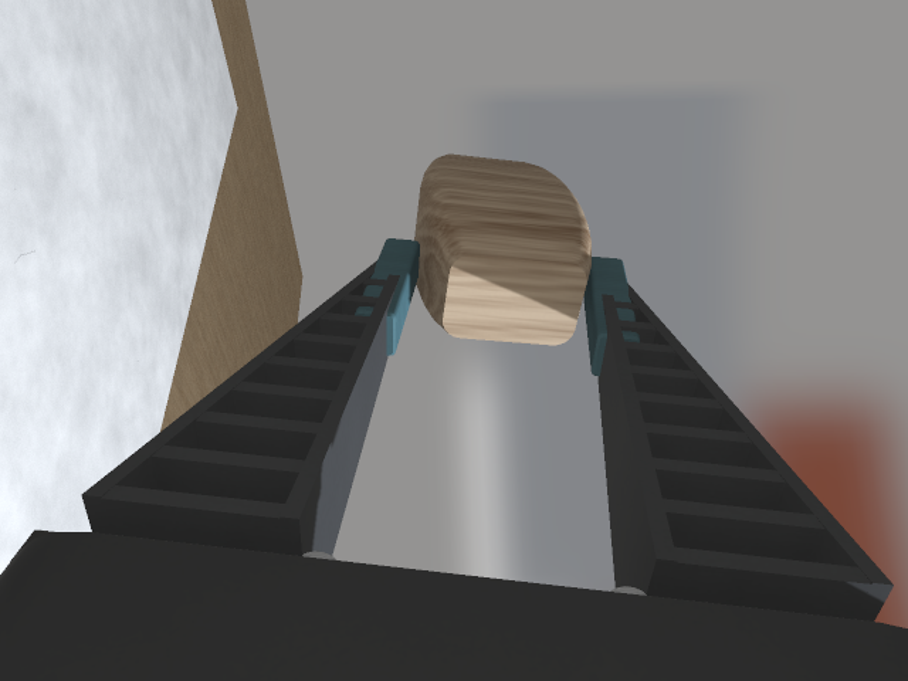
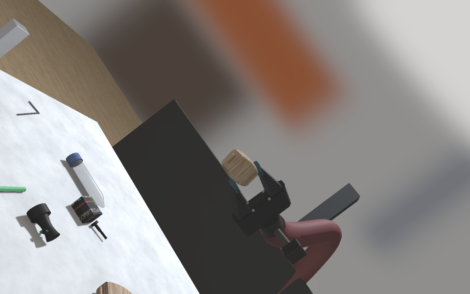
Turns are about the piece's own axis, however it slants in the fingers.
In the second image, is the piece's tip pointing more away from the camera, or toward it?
toward

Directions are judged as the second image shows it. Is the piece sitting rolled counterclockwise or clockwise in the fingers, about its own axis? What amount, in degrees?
counterclockwise, 4°

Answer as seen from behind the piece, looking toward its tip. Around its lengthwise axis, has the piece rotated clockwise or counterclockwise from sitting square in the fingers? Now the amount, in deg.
clockwise, 4°
